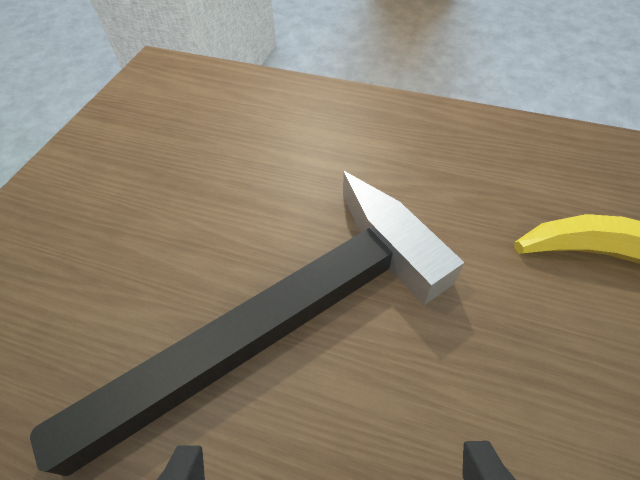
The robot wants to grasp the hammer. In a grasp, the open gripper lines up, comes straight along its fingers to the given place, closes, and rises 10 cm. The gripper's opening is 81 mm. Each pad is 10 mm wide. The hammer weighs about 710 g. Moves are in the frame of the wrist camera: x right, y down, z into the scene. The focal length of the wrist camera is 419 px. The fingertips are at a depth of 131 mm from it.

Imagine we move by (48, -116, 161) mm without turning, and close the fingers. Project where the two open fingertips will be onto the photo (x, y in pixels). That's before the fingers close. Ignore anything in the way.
(336, 174) and (453, 171)

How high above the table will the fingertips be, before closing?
57 mm

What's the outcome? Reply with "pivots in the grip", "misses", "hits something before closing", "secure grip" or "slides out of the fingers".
misses

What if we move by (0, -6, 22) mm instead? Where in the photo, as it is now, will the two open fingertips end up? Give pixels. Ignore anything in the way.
(220, 413) and (441, 409)

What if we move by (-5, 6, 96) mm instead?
(243, 379) and (393, 376)

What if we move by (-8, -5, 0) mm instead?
(177, 446) and (435, 442)

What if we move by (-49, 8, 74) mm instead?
(146, 398) and (311, 395)

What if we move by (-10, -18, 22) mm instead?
(193, 382) and (415, 378)
